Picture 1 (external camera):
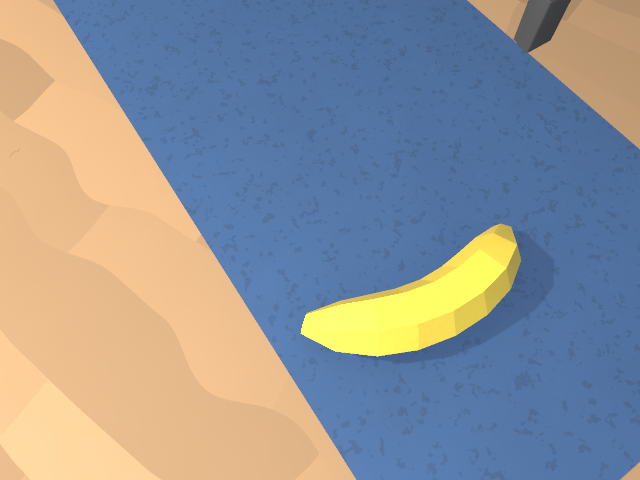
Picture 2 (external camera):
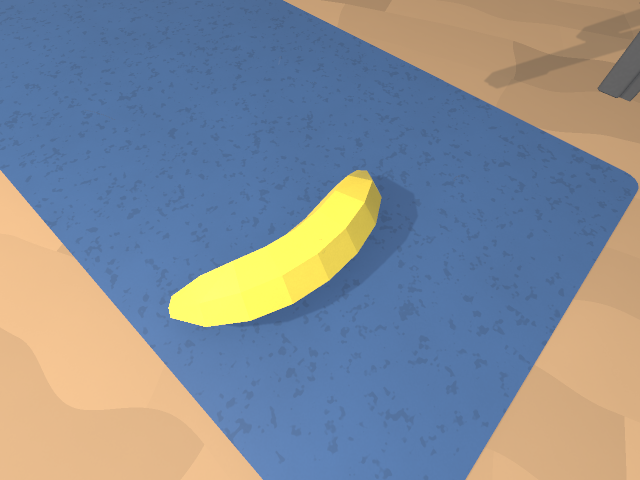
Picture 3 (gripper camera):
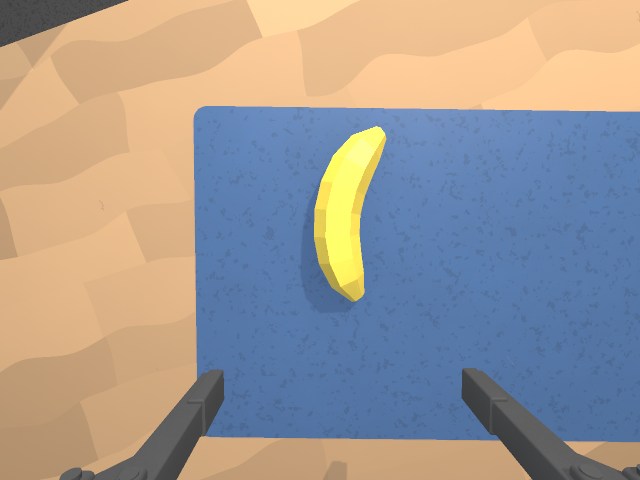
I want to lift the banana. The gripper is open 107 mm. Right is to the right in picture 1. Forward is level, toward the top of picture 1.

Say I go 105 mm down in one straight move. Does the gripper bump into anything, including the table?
Yes.
